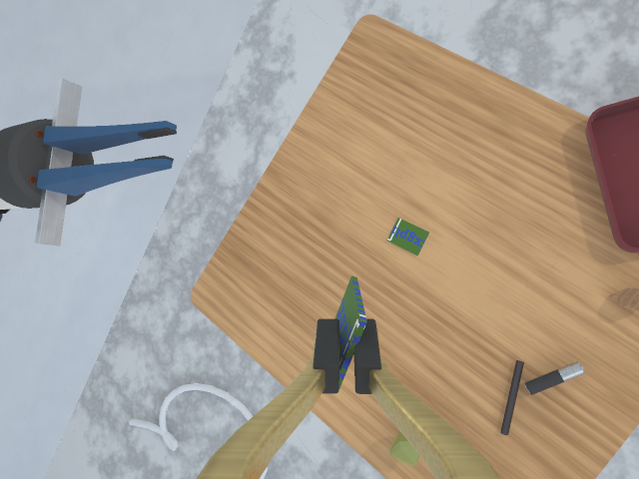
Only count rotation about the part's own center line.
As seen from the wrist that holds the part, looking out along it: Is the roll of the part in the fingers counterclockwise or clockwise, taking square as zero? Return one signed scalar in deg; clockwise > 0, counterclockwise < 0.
+20
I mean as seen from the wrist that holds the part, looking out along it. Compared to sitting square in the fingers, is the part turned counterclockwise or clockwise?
clockwise
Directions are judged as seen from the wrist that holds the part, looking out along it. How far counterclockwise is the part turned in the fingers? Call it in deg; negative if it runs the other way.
-20
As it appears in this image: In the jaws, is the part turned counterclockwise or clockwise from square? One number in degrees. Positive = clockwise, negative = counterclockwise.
+20
